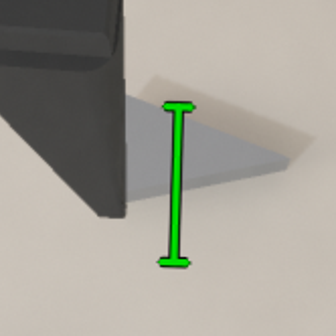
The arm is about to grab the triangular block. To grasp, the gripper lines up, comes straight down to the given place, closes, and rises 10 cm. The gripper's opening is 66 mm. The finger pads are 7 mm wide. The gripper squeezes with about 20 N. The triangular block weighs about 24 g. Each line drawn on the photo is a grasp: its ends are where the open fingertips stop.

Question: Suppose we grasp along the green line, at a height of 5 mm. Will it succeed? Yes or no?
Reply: Yes
